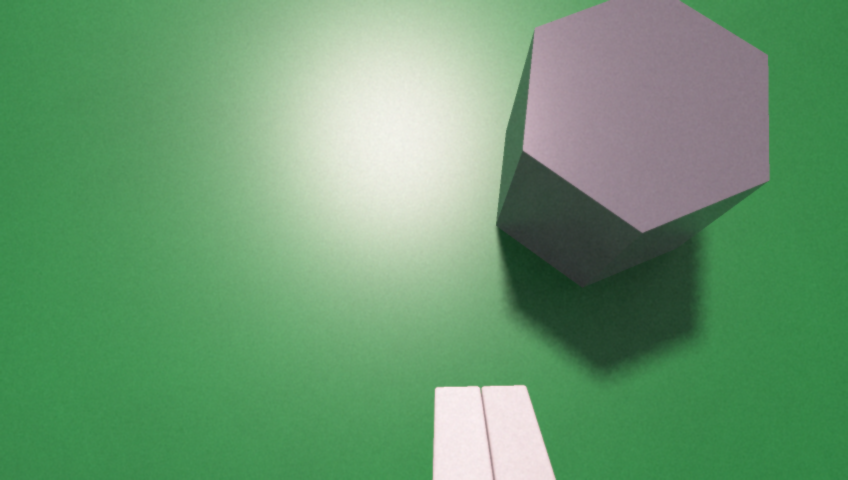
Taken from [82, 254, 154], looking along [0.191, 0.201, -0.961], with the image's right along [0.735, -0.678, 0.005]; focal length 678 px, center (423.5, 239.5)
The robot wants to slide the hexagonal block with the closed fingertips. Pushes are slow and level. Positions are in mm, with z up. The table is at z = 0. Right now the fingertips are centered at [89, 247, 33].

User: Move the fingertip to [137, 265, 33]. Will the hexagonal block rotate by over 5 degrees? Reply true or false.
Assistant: false

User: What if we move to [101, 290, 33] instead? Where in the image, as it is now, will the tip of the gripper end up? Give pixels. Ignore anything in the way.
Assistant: [365, 214]

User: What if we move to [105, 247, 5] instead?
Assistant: [523, 383]
